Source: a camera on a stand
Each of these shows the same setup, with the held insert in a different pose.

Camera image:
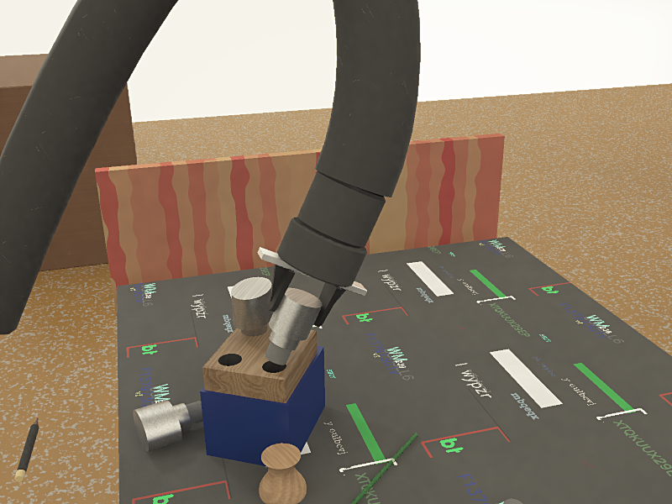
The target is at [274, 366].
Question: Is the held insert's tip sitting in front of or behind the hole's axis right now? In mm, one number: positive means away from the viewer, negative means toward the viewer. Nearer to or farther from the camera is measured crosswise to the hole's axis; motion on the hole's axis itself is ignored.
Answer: +1
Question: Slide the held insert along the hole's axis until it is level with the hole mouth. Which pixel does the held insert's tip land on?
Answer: [275, 365]
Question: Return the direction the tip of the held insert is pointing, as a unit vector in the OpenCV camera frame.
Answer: [-0.40, 0.90, 0.17]

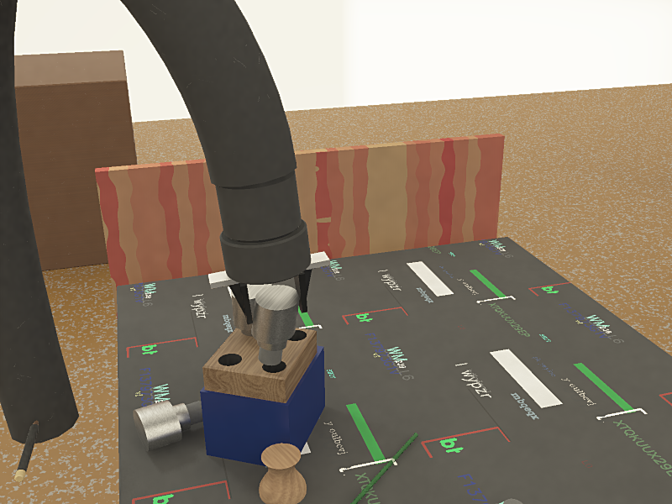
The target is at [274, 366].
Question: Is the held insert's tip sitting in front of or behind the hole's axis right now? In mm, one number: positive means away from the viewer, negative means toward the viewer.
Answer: -3
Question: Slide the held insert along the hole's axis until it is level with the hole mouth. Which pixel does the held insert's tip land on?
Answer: [270, 368]
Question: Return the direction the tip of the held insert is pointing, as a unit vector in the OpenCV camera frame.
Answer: [-0.15, 0.91, 0.38]

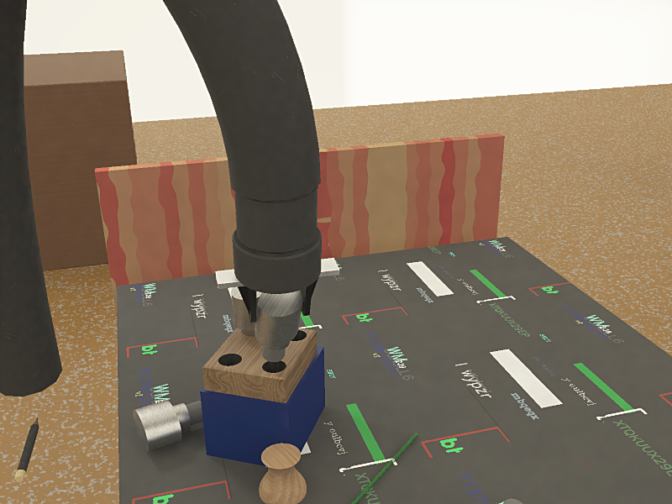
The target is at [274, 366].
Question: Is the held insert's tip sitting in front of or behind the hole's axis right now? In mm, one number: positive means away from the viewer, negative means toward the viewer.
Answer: +3
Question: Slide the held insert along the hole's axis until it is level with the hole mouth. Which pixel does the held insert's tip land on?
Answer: [273, 364]
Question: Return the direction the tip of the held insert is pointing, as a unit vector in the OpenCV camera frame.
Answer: [-0.16, 0.83, 0.53]

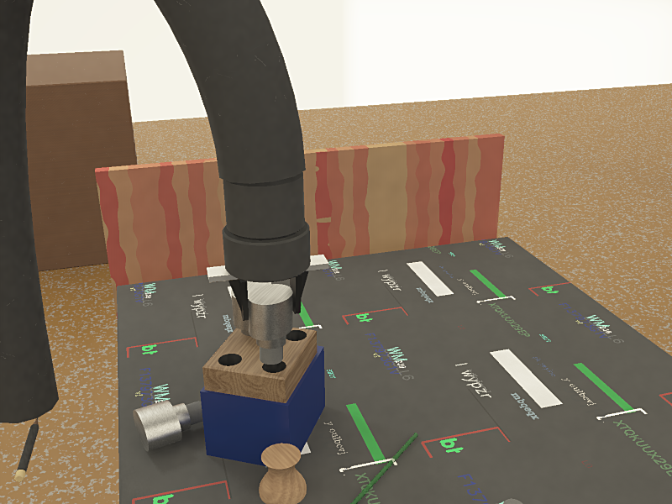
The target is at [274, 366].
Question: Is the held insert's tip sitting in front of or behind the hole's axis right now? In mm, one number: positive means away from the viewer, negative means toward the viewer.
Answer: -4
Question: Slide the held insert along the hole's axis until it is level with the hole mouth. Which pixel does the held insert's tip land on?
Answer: [271, 368]
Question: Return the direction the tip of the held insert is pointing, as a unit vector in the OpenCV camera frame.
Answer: [-0.02, 0.95, 0.31]

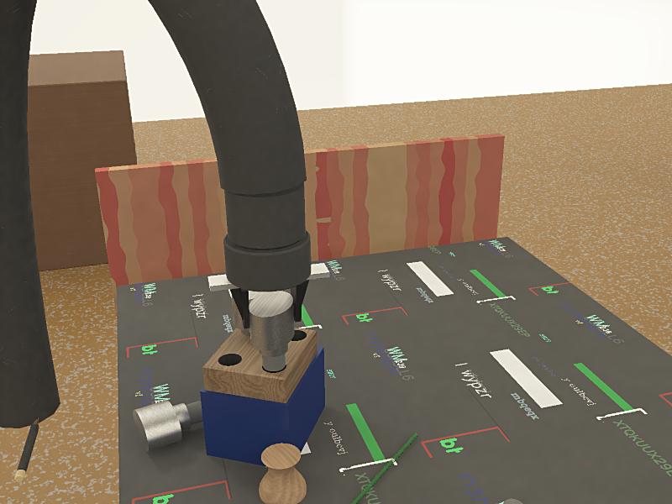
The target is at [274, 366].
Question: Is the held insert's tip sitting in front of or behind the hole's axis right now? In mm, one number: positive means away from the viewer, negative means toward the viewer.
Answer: 0
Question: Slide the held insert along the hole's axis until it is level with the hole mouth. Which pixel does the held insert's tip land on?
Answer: [274, 366]
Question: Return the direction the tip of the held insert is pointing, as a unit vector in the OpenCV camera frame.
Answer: [0.01, 0.92, 0.39]

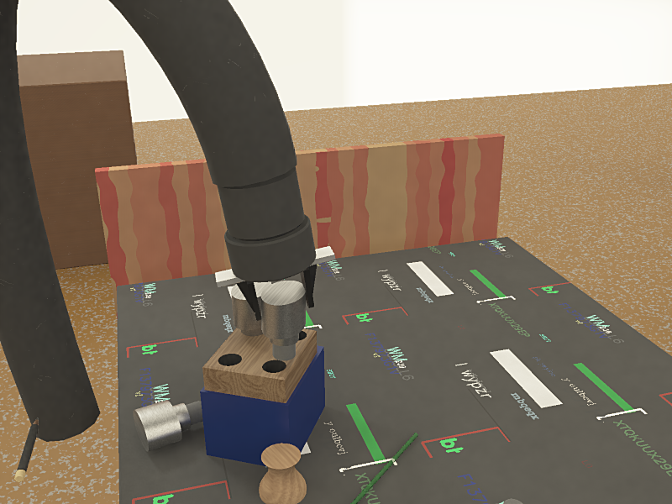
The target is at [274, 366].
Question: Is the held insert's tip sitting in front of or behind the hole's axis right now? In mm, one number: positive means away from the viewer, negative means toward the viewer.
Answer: +1
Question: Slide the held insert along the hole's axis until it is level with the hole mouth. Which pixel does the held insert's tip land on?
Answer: [284, 364]
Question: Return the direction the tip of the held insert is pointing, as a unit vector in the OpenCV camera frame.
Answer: [-0.02, 0.92, 0.39]

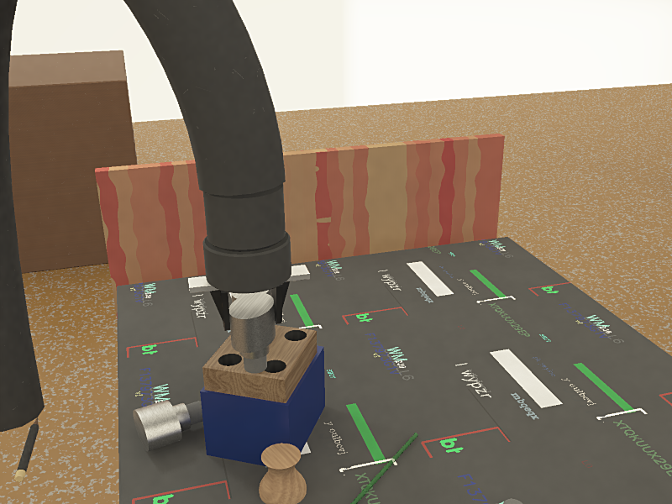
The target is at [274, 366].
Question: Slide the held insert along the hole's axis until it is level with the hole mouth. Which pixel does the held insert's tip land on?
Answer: [255, 367]
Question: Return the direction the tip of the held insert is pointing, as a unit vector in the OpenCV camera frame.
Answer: [0.01, 0.92, 0.39]

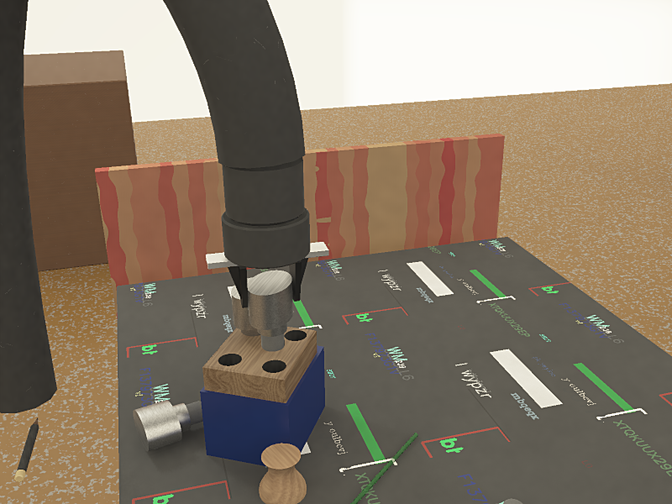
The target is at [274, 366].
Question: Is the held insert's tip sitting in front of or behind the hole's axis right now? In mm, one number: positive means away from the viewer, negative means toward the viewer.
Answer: 0
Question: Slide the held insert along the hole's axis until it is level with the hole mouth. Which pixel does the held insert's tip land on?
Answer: [274, 366]
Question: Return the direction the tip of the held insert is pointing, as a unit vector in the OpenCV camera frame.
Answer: [0.01, 0.92, 0.39]
